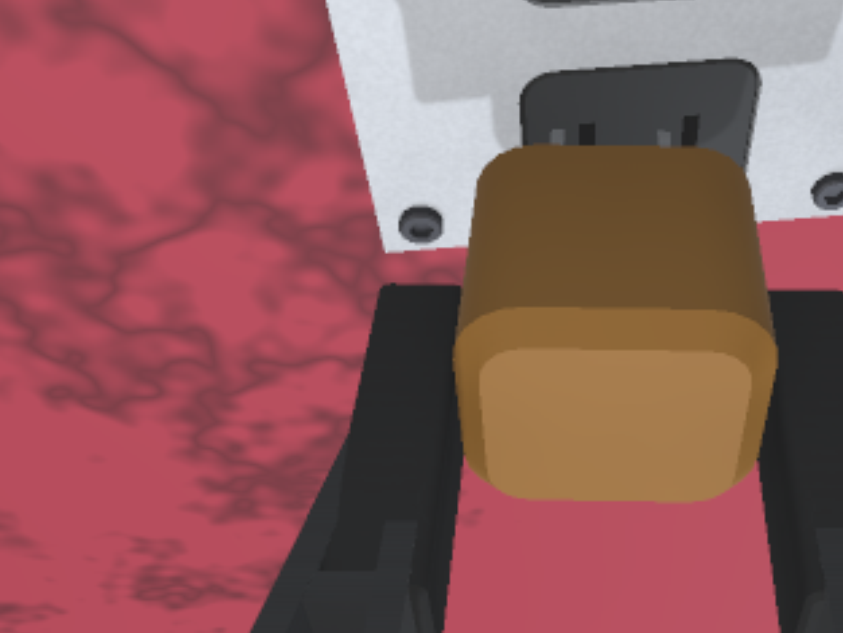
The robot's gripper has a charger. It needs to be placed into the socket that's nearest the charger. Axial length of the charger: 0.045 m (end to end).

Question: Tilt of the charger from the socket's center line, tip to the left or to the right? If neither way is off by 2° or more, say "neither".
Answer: right
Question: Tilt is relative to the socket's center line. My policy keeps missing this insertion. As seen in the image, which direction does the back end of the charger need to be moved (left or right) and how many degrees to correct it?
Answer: Right, 5 degrees
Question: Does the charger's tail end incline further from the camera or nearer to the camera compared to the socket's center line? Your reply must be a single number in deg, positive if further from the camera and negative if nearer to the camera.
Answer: -9
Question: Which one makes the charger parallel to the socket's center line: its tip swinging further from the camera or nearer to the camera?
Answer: nearer
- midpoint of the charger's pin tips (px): (610, 150)
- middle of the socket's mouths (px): (638, 140)
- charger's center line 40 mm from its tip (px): (612, 395)
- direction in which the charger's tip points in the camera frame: [0.02, -0.72, 0.69]
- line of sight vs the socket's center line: 44°
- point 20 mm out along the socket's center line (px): (663, 263)
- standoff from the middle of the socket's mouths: 1.3 mm
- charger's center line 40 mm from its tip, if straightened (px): (659, 427)
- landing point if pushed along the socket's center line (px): (608, 143)
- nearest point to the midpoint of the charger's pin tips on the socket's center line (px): (640, 148)
